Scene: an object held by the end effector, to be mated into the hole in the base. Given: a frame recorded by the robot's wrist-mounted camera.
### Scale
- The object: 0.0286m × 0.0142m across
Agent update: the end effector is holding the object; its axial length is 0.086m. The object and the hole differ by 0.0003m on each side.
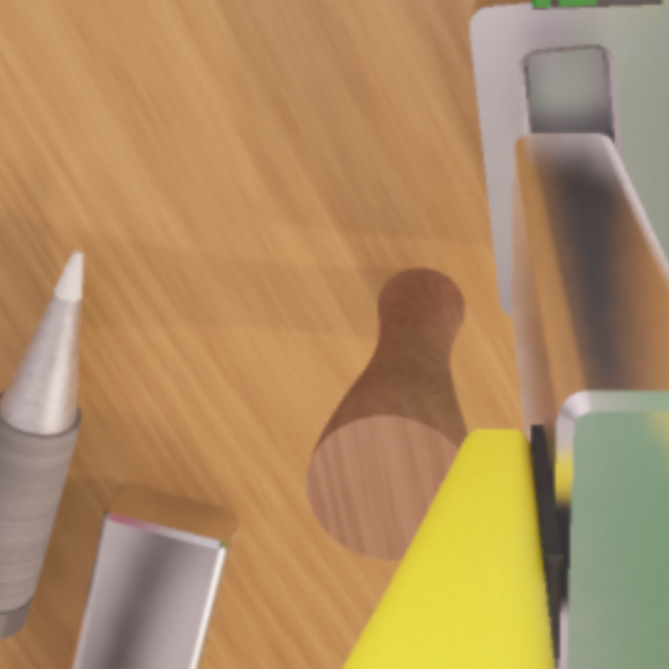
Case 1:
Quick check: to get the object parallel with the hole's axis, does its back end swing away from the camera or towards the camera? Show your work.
If it were straight, the object would be seen about 22° from end-on
It's seen about 19° from end-on
Its back end leans 22 - 19 = 3° towards the camera, so its tip points away from the camera
=> away

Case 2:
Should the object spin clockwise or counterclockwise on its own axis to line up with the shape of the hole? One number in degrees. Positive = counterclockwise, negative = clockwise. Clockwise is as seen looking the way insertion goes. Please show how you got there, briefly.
Across its tip, its midline runs from (520, 228) to (602, 228)
Matched to the hole, that would run from (520, 232) to (602, 223)
So it's rolled about 6° clockwise
=> 6

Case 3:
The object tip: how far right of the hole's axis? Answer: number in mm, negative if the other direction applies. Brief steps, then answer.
Tip at (561, 228), hole at (571, 132)
Gap along the axis ≈ 45.0 mm
Pushed straight in, it lands at (555, 133)
Its miss has a component of 16.5 px left
Scale that way ≈ 5.71 px/mm
Offset = 16.5 / 5.71 = 2.9 mm
=> -2.9

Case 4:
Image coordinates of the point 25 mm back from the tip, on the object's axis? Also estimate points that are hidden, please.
(576, 289)

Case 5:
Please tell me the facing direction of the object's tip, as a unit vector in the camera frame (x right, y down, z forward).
[0.00, -0.28, 0.96]

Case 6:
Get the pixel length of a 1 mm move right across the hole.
5.7

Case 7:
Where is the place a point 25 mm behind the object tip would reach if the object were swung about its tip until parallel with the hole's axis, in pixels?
(566, 301)

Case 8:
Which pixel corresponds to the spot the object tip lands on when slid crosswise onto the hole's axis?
(581, 228)
